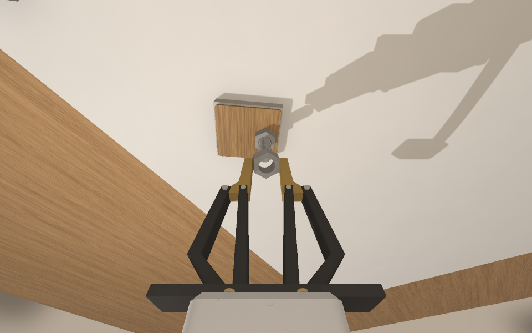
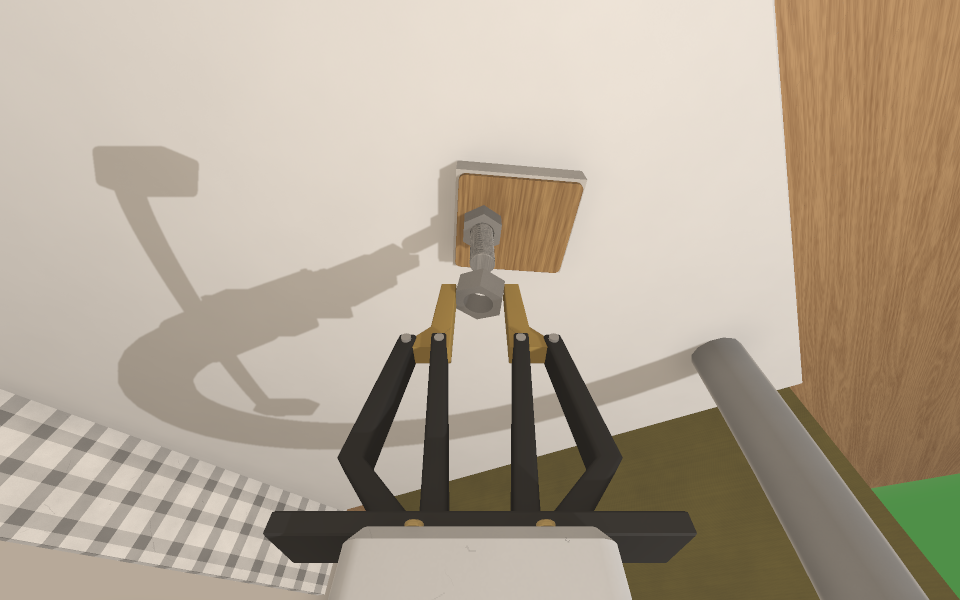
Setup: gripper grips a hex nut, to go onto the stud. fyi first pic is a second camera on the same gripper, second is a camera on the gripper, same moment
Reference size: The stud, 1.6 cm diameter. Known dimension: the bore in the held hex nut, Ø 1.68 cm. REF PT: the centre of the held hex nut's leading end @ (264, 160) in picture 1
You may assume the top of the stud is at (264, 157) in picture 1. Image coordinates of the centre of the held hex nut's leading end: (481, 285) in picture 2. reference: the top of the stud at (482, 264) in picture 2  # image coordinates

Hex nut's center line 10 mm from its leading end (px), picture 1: (266, 164)
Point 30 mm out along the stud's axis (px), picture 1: (264, 172)
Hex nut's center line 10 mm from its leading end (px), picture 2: (479, 298)
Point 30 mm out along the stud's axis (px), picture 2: (482, 296)
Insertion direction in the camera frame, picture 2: [0.00, -0.66, 0.75]
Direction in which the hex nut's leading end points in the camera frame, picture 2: [0.15, -0.75, 0.65]
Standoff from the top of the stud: 15 mm
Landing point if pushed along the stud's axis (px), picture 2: (481, 270)
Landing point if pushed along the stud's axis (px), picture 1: (265, 153)
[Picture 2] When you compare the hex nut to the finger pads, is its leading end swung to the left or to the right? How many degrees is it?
Right, 9 degrees
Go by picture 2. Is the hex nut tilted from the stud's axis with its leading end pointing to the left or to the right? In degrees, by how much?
Right, 9 degrees
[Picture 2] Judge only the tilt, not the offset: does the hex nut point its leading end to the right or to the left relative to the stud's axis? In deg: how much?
Right, 9 degrees
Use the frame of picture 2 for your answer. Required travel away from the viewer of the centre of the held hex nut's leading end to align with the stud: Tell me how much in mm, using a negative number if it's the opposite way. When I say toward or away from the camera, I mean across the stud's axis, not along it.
-5
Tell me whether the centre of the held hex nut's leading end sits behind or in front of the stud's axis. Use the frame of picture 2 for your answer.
Behind
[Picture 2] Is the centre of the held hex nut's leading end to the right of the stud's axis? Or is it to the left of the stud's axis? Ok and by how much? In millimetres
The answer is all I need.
0 mm
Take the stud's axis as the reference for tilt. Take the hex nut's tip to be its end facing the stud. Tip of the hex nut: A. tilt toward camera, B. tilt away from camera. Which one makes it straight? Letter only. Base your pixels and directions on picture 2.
B
